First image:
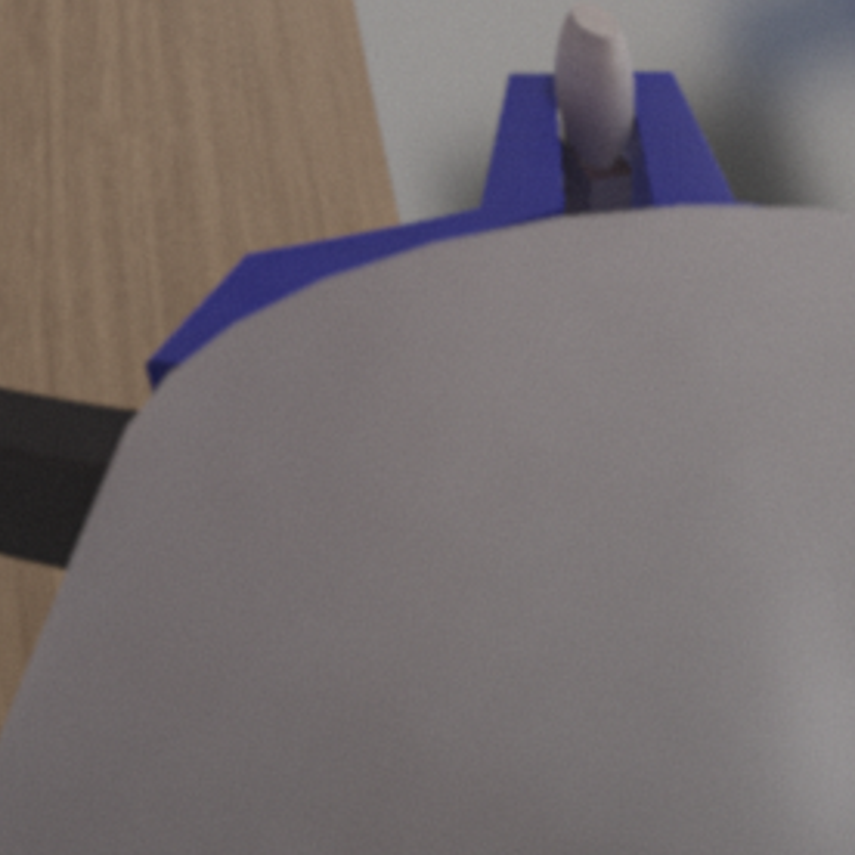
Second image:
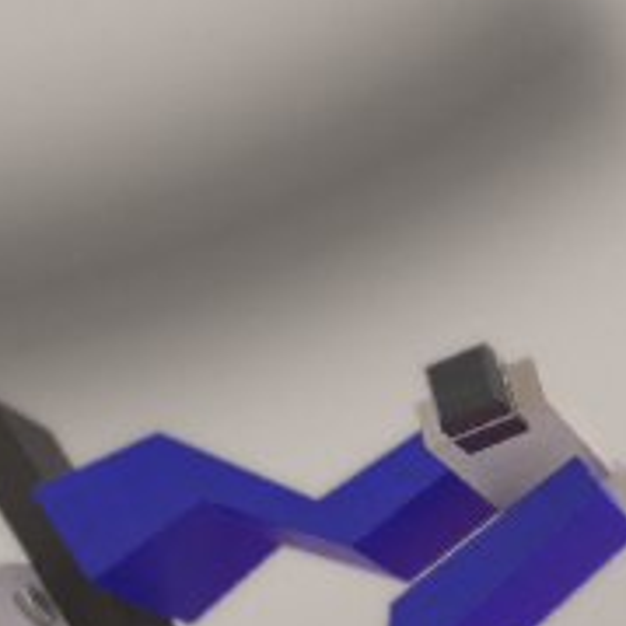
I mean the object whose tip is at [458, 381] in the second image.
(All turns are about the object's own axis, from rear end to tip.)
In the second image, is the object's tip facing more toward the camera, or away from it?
toward
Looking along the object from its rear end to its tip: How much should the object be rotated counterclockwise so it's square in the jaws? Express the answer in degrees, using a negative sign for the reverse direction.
-17.5
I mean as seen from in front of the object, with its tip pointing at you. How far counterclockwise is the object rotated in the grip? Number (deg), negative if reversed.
-17.5
